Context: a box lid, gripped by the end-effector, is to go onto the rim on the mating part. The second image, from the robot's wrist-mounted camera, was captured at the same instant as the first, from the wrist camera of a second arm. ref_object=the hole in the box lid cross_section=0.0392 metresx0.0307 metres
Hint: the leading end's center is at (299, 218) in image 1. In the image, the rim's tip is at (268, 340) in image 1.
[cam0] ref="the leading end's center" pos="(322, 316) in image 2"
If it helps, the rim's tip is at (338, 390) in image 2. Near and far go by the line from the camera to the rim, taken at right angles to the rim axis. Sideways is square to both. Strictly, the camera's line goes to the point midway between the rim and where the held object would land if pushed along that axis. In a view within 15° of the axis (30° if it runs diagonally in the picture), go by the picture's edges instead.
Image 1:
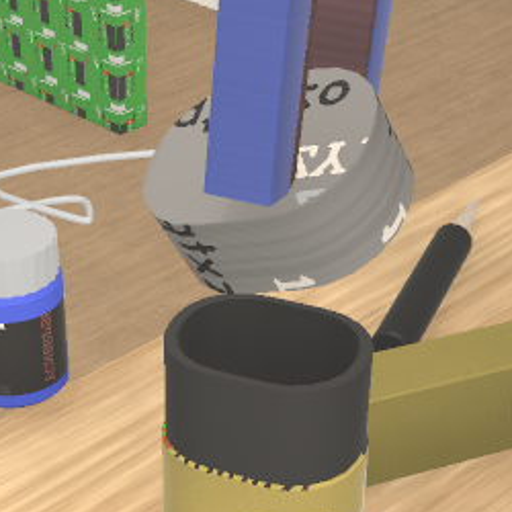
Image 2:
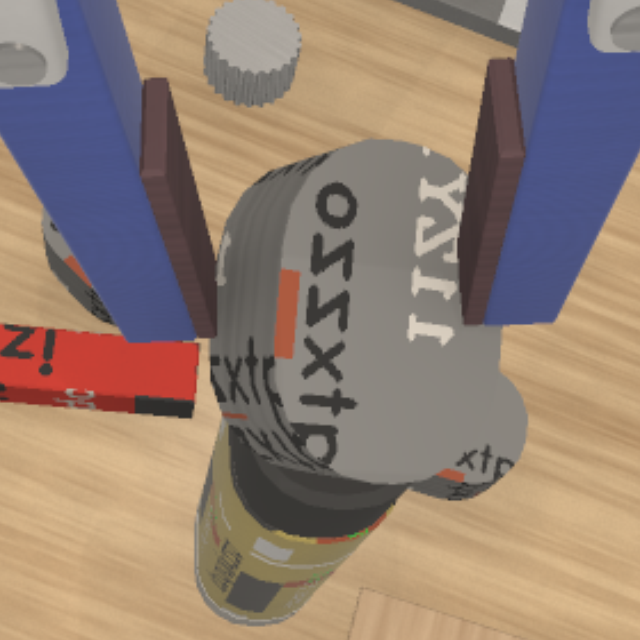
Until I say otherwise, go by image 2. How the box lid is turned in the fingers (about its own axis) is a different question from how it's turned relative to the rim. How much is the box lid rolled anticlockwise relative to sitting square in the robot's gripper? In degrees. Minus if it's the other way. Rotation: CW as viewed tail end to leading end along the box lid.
-9
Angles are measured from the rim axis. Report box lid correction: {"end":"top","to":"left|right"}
{"end":"top","to":"left"}
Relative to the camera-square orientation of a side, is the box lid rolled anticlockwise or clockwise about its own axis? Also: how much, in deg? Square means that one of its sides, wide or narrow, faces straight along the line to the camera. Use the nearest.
Clockwise, 10°
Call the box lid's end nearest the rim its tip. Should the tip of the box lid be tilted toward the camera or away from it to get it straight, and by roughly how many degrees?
Toward the camera, 9°
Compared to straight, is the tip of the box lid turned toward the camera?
No
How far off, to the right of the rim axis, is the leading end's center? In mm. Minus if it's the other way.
-6.7
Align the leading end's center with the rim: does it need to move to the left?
No
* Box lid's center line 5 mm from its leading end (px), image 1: (287, 198)
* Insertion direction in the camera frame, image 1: [-0.01, 0.79, 0.62]
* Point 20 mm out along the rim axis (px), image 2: (364, 341)
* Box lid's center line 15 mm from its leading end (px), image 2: (385, 312)
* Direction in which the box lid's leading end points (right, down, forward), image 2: [-0.50, 0.01, 0.86]
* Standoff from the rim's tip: 21.8 mm
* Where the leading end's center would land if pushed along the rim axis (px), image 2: (298, 373)
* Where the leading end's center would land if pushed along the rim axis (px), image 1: (294, 326)
